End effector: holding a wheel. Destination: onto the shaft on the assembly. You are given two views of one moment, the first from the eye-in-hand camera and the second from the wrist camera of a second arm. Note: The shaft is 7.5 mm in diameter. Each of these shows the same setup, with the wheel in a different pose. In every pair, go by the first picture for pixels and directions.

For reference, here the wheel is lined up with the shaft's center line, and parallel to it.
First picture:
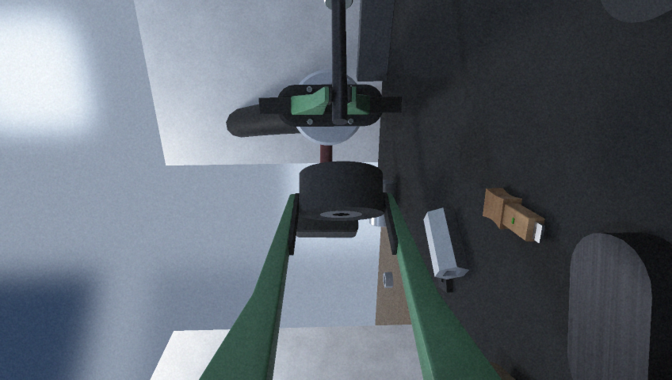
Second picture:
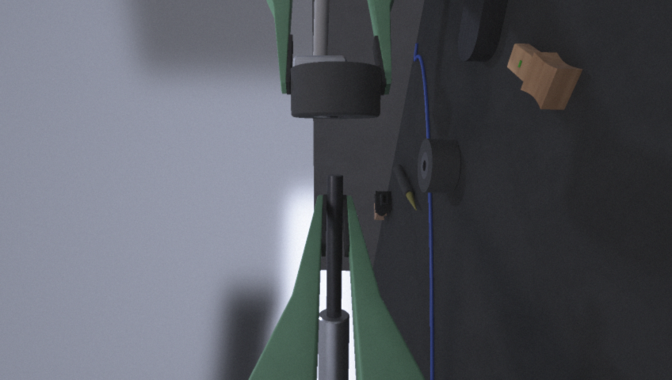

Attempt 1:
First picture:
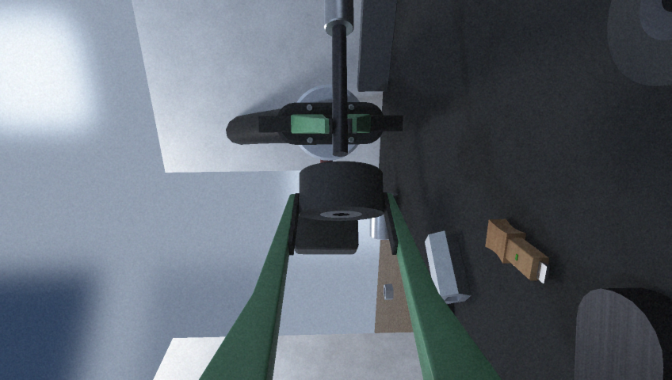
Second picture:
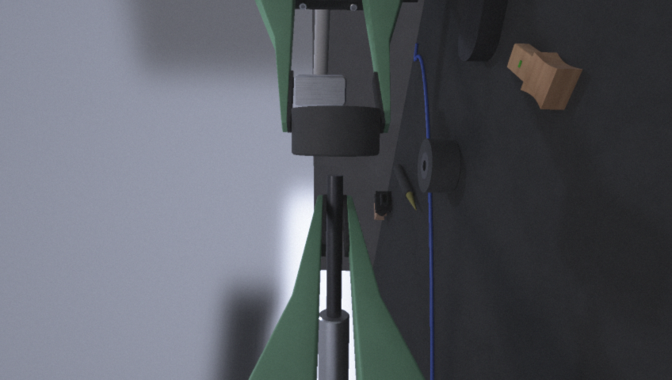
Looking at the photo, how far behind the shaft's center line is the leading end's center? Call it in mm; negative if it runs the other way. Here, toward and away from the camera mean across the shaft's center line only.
0.1
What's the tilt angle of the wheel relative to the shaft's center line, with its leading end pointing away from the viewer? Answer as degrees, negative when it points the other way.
0
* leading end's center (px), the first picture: (340, 173)
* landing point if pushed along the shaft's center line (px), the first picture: (340, 154)

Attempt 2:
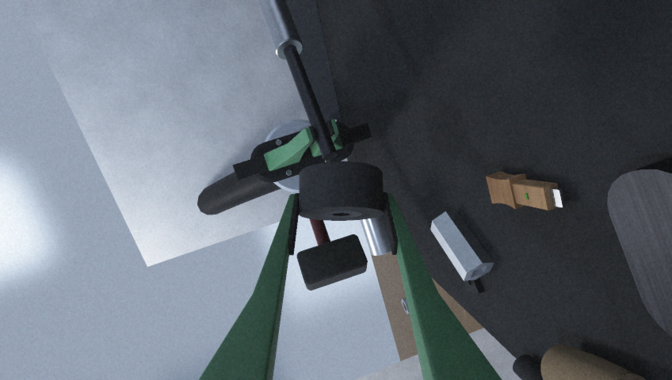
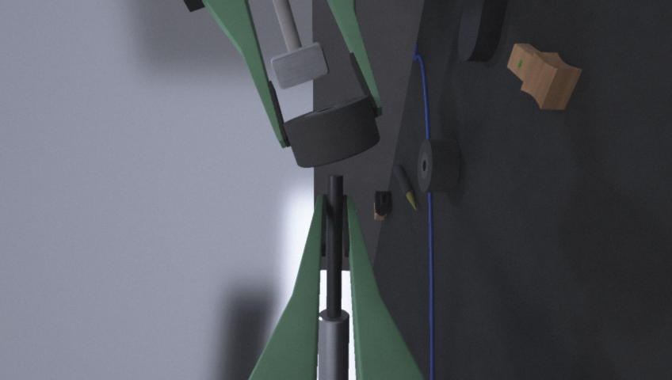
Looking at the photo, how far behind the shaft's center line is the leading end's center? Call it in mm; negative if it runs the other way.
-0.7
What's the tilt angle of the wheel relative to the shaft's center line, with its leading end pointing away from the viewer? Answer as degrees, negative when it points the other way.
-5
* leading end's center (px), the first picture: (340, 173)
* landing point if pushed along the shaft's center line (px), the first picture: (333, 154)

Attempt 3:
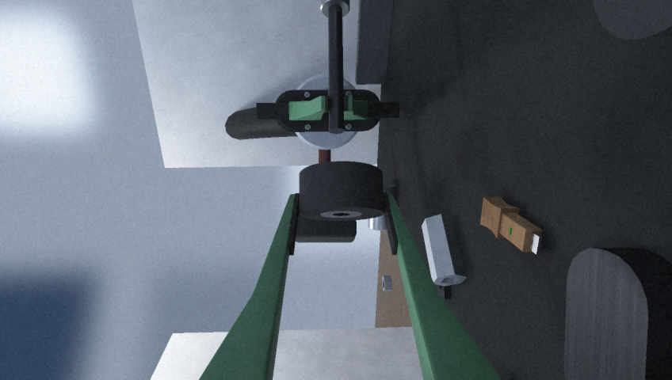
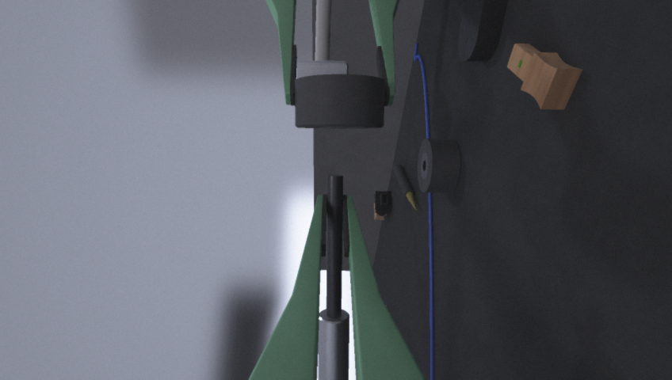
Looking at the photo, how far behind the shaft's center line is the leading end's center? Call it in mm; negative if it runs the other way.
-0.1
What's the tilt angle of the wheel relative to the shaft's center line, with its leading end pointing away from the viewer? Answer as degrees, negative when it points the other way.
0
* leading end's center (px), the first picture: (340, 173)
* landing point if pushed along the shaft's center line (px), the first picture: (340, 130)

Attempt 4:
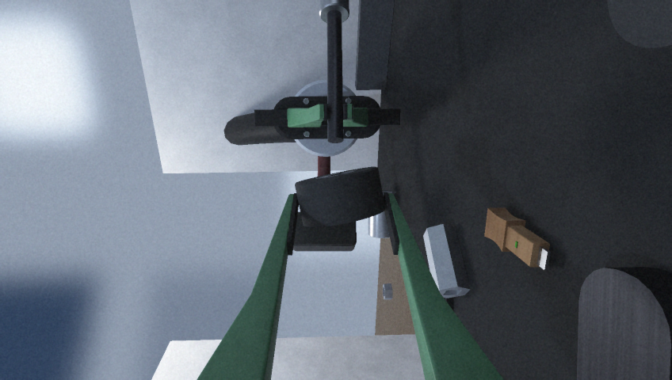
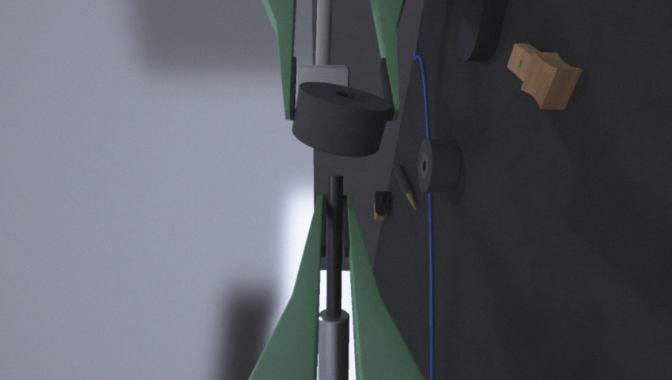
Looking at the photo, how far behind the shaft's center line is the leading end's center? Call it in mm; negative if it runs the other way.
1.5
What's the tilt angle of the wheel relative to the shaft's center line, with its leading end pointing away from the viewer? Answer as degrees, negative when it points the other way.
-19
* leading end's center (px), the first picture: (335, 174)
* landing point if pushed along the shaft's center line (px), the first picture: (335, 141)

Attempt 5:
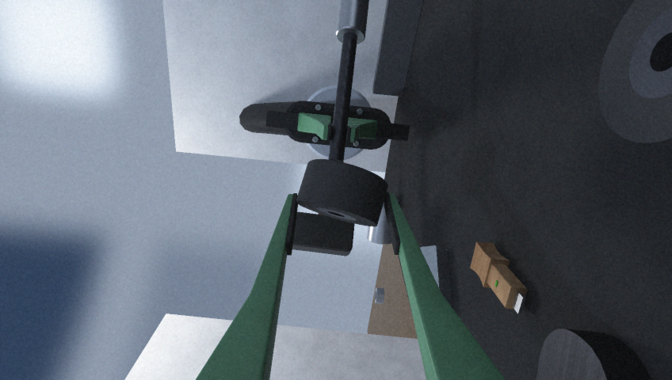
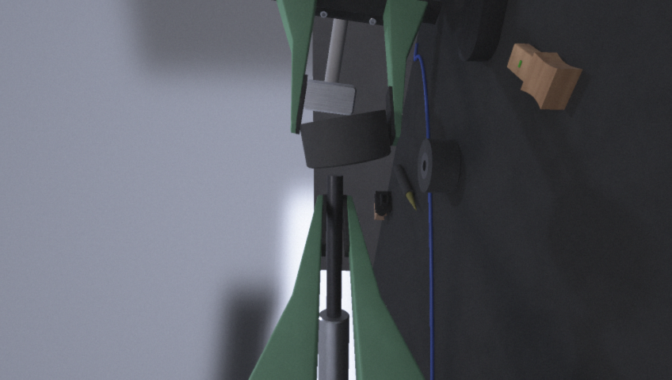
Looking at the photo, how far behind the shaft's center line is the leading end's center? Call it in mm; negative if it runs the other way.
-3.7
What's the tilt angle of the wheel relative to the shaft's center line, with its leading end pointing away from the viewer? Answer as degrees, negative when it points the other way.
-2
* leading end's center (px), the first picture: (347, 174)
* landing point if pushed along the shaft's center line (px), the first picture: (349, 160)
